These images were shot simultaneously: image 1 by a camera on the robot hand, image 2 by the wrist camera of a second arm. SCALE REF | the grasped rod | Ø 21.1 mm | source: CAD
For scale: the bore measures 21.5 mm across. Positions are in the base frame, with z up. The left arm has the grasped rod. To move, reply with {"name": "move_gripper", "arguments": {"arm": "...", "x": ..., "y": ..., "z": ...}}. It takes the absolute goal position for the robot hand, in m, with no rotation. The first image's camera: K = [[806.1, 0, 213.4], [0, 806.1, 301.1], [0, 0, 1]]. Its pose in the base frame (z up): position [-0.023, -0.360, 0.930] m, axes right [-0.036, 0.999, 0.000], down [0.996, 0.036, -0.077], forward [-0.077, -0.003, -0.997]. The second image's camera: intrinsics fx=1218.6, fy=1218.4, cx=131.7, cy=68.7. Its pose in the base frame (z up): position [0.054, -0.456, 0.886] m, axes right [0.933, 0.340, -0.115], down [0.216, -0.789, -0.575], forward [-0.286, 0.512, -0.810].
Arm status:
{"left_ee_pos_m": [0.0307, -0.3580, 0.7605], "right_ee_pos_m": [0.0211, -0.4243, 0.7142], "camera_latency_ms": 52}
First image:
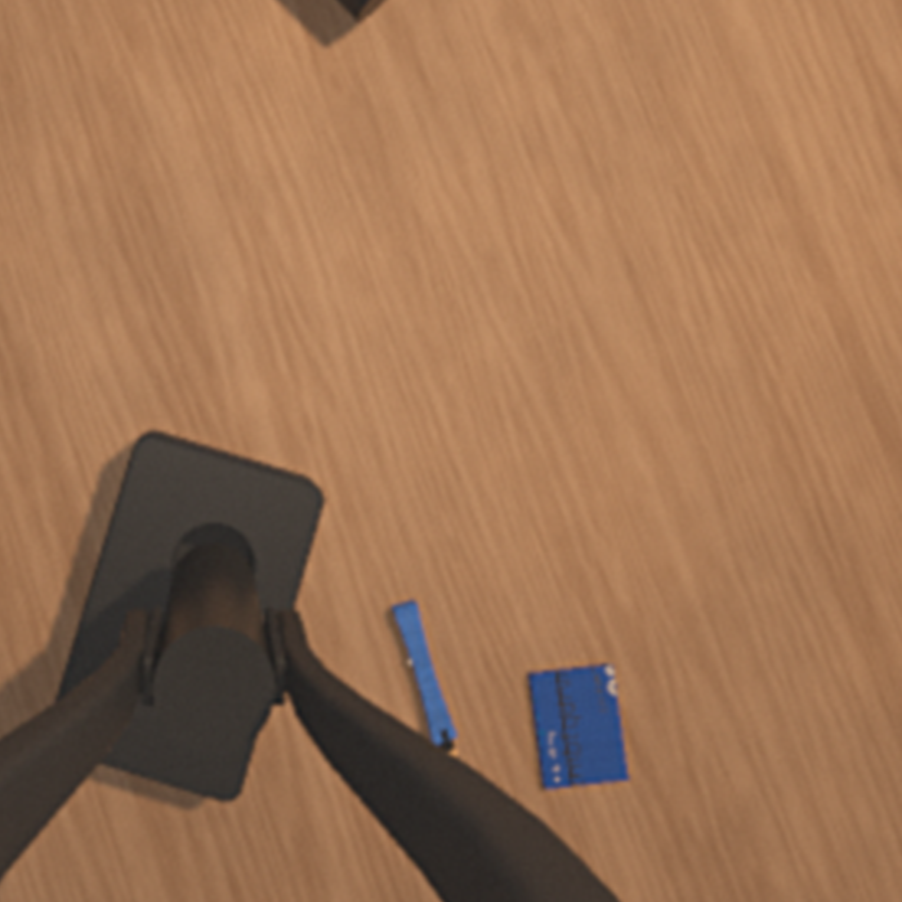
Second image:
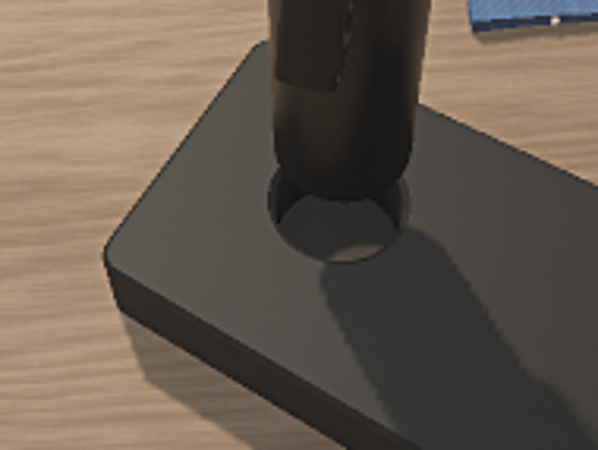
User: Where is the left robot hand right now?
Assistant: [0.0307, -0.3580, 0.7605]
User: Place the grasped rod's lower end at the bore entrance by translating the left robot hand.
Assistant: {"name": "move_gripper", "arguments": {"arm": "left", "x": 0.0305, "y": -0.3580, "z": 0.7422}}
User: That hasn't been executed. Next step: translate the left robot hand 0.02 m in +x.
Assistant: {"name": "move_gripper", "arguments": {"arm": "left", "x": 0.0507, "y": -0.3580, "z": 0.7605}}
